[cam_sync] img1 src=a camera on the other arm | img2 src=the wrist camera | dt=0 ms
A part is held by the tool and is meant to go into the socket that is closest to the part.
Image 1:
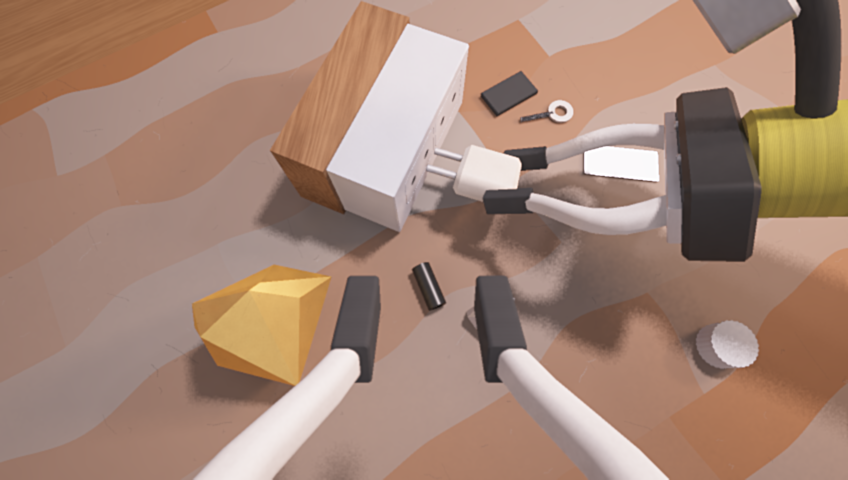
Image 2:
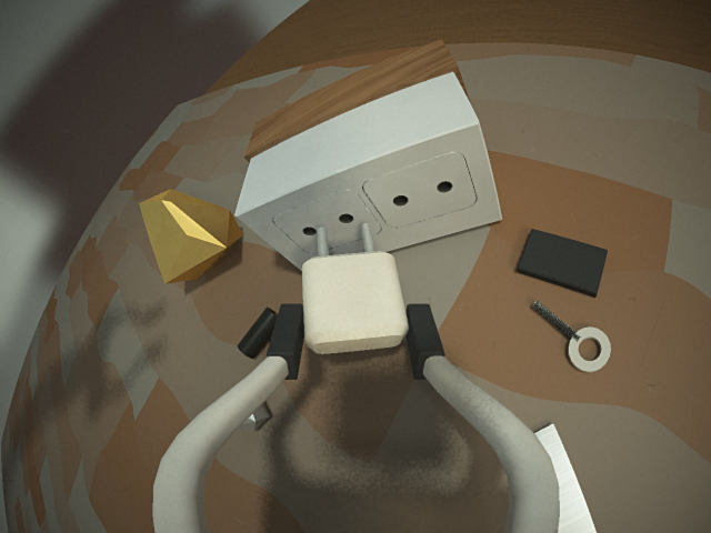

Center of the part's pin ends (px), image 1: [430, 159]
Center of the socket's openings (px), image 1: [420, 167]
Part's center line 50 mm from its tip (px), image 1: [510, 182]
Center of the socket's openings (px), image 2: [327, 225]
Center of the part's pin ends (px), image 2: [343, 227]
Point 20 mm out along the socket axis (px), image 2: [325, 262]
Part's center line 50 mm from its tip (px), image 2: [357, 336]
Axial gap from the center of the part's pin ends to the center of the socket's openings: 4 mm
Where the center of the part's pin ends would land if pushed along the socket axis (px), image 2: [343, 220]
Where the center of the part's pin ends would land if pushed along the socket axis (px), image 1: [425, 156]
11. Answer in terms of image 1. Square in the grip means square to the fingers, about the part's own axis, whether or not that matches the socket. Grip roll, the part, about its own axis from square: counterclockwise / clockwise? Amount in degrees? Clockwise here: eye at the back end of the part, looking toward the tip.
0 degrees
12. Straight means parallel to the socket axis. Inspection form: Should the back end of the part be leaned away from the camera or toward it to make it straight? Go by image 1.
The back end should be leaned 4° toward the camera.
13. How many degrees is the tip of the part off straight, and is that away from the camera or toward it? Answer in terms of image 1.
4°, toward the camera
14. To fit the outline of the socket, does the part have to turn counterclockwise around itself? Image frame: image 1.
Yes
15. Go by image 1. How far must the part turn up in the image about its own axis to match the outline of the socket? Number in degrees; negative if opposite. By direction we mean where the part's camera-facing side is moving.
-28
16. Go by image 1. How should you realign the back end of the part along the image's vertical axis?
Tilt it down
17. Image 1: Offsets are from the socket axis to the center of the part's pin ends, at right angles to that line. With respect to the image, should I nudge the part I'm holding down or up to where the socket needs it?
down
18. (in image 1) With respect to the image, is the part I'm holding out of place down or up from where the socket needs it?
up
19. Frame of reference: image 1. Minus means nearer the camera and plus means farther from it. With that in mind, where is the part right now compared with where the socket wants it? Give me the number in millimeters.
+4 mm
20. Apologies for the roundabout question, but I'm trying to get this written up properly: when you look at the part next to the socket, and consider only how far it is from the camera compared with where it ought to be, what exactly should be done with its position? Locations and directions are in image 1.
Move it closer to the camera
